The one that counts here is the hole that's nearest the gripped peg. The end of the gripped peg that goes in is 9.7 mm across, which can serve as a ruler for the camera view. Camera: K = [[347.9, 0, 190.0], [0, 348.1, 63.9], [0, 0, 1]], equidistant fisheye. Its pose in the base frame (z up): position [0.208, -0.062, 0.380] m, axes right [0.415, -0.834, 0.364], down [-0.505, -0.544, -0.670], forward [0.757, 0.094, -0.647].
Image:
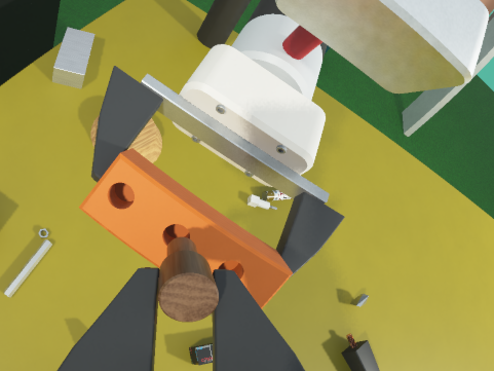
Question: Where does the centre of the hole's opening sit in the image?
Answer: (176, 236)
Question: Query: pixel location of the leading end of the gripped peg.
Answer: (181, 249)
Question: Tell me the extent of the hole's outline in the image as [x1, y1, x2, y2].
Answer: [162, 224, 190, 249]
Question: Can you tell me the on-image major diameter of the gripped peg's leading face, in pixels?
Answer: 22 px
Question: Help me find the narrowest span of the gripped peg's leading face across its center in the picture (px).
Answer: 20 px
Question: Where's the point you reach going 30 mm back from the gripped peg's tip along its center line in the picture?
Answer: (187, 289)
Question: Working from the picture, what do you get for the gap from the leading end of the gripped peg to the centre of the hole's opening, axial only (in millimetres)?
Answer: 13.1 mm
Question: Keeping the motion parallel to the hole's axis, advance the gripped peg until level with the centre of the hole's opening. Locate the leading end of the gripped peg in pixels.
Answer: (182, 236)
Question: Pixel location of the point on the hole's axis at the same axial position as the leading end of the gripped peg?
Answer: (174, 249)
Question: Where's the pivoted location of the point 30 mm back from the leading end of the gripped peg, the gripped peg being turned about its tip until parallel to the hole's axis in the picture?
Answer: (178, 289)
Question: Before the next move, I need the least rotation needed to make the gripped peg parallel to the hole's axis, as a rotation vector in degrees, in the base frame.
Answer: [-3, -2, -2]
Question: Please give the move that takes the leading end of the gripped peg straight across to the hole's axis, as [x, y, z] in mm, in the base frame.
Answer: [-0.9, 1.9, -0.8]
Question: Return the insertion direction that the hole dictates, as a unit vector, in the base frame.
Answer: [0.66, 0.00, -0.75]
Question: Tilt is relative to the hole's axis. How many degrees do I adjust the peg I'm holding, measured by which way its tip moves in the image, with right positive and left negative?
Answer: 4.1°
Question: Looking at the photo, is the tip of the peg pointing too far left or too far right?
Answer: It's pointing too far left.
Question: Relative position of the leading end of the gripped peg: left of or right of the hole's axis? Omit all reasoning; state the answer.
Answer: right
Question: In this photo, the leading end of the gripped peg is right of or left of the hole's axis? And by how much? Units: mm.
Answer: right, 2.2 mm
